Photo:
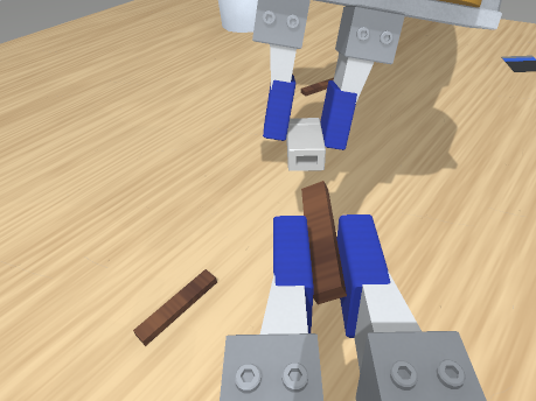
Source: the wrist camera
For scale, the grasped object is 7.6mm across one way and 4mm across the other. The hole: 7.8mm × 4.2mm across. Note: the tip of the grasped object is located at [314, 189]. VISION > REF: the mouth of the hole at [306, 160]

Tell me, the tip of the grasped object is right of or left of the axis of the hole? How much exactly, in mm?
2 mm right
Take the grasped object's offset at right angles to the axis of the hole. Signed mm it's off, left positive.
-2 mm
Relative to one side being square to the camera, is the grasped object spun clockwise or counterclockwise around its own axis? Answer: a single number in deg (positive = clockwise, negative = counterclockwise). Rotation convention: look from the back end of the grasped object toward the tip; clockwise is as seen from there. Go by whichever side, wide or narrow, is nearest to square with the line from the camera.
-17
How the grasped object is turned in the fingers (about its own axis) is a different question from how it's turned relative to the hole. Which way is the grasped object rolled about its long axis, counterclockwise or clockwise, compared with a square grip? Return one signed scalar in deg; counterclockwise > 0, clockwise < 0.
25
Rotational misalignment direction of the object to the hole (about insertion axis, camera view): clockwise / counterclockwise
counterclockwise
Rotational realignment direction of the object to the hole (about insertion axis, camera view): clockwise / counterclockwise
clockwise
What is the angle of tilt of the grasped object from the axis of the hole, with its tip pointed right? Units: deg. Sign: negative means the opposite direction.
0
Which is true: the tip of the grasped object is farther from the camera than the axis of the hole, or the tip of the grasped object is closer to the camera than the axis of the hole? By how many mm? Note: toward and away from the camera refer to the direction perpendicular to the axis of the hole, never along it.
2 mm closer
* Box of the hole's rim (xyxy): [295, 155, 317, 165]
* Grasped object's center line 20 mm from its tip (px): [321, 235]
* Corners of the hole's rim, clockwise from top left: [295, 156], [317, 155], [317, 165], [295, 165]
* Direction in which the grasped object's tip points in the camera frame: [-0.01, -0.55, 0.83]
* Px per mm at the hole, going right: 2.8
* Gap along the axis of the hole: 19 mm
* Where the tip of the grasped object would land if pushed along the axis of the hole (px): [310, 155]
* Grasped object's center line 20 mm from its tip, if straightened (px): [321, 235]
